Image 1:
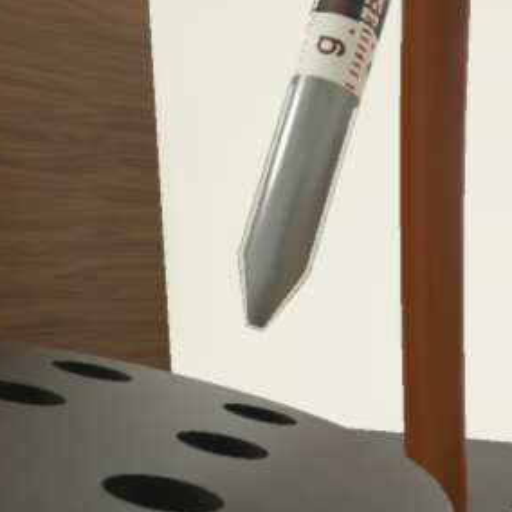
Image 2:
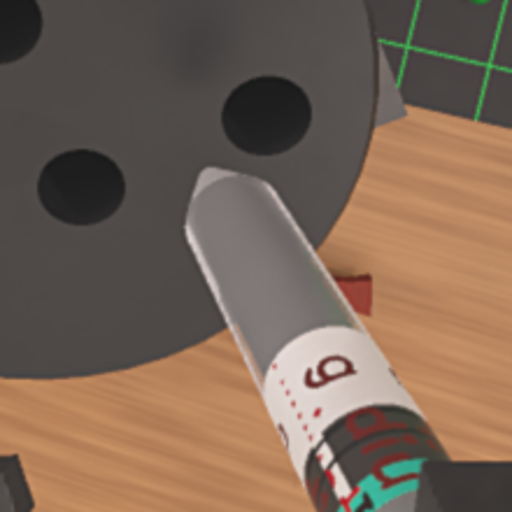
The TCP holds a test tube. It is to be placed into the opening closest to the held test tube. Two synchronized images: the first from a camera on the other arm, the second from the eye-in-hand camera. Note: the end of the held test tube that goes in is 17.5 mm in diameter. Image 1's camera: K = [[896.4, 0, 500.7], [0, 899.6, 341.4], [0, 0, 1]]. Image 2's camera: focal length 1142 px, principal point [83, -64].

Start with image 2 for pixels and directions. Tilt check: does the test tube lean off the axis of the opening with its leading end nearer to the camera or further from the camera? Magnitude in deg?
further, 1°
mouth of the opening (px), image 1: [260, 414]
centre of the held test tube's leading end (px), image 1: [254, 329]
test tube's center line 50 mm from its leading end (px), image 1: [314, 130]
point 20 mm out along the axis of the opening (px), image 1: [280, 336]
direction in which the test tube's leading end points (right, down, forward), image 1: [-0.25, 0.96, -0.13]
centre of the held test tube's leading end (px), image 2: [210, 177]
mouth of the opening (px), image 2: [266, 116]
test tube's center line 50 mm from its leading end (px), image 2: [300, 338]
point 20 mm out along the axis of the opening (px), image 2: [282, 167]
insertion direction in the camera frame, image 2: [0.00, -0.34, 0.94]
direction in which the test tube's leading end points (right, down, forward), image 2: [-0.16, -0.27, 0.95]
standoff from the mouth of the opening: 22 mm
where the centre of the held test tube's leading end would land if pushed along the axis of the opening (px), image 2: [199, 121]
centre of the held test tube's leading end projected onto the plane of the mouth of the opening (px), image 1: [231, 417]
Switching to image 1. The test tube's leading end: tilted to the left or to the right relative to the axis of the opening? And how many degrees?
left, 2°
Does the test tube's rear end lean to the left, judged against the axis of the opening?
no
